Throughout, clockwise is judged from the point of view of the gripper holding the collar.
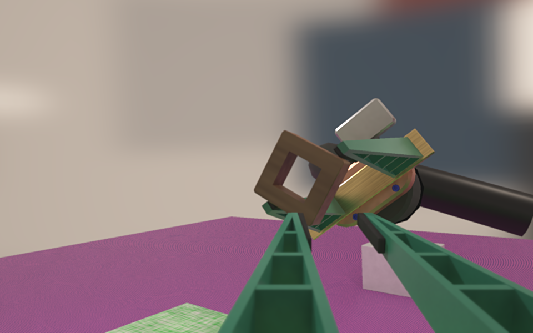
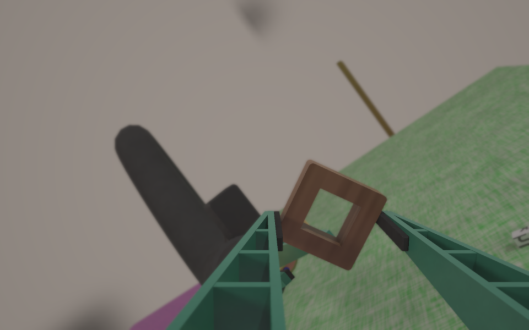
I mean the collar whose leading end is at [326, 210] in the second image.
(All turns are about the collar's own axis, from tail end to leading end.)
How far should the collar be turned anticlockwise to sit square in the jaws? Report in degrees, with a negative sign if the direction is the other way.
+25

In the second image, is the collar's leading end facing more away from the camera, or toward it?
Away
